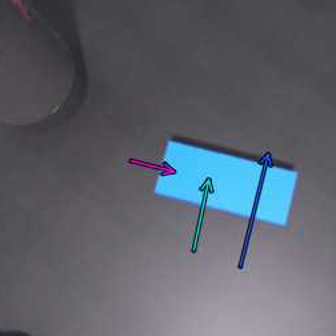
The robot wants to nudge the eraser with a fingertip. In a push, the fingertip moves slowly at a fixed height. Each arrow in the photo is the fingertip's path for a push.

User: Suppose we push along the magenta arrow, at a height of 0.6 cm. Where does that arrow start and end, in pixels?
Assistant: From (130, 160) to (173, 171)

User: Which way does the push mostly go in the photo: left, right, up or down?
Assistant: right

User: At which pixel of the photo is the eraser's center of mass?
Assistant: (226, 184)

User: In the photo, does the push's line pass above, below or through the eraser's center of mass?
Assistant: Through it

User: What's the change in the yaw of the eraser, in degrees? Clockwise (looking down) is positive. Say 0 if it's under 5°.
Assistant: 0
